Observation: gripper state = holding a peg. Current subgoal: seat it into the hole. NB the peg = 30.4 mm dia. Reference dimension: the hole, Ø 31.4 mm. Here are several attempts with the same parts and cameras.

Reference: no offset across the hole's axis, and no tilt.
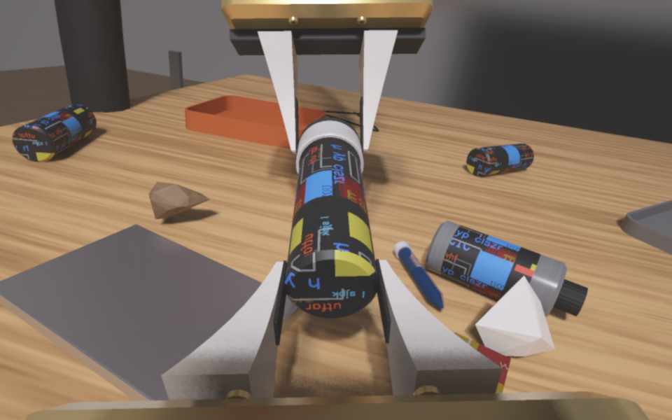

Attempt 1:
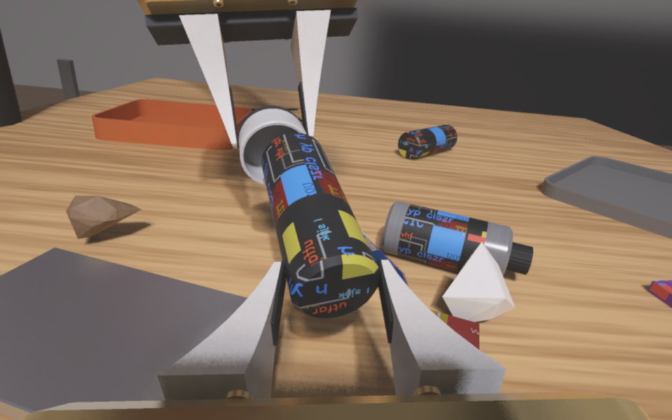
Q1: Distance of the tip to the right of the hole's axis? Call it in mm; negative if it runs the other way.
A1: 6.8
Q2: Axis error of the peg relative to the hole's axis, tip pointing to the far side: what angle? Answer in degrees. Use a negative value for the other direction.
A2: -6
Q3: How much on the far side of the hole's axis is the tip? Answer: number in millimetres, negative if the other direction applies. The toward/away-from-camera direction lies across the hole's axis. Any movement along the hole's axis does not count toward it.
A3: 3.1

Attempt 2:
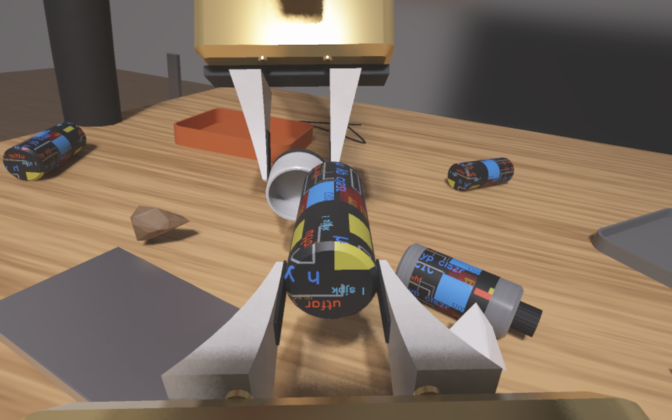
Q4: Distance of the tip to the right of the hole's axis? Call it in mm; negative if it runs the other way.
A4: 18.1
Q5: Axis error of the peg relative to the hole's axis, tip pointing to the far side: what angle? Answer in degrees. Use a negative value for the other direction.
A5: 8
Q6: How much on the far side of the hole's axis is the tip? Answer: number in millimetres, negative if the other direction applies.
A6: -9.4

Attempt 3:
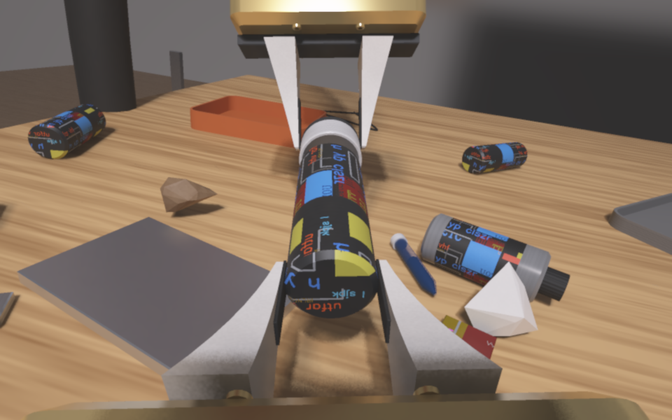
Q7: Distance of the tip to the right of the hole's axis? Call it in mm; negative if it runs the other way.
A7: -0.4
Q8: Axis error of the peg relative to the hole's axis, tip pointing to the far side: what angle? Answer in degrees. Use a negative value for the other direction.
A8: 0
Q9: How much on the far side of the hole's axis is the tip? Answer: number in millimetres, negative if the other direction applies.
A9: -5.0

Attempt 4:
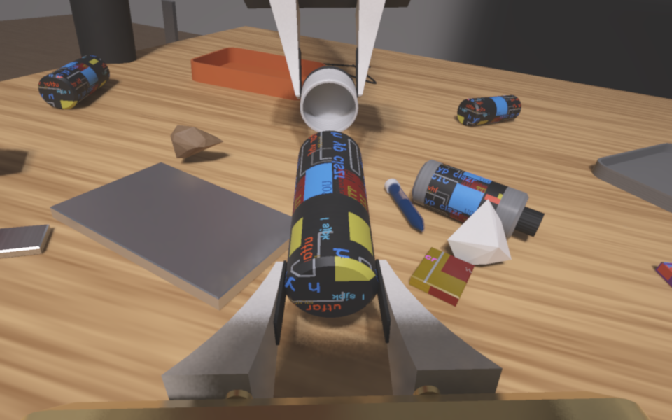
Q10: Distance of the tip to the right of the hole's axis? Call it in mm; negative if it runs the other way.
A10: 0.0
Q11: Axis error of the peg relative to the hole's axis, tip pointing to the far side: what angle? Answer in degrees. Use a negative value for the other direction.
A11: 0
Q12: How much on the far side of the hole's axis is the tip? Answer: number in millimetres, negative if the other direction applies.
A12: 0.1
